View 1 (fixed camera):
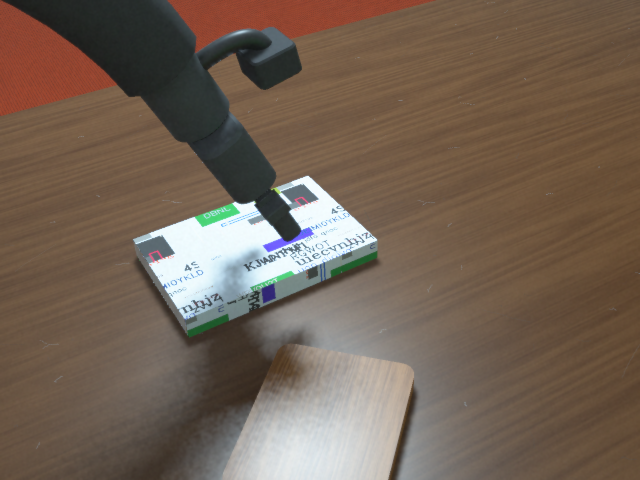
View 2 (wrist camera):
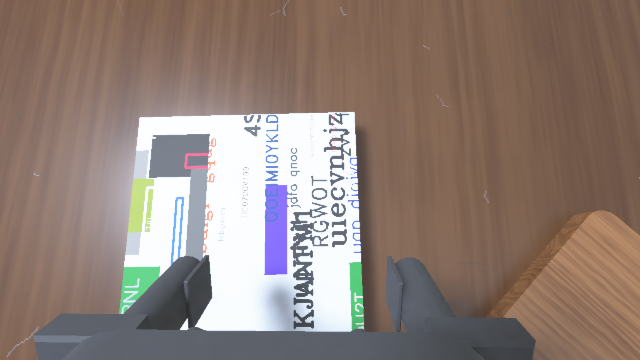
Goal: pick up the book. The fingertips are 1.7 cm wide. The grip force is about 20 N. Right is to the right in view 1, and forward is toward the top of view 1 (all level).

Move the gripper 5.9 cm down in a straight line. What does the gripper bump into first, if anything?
The book
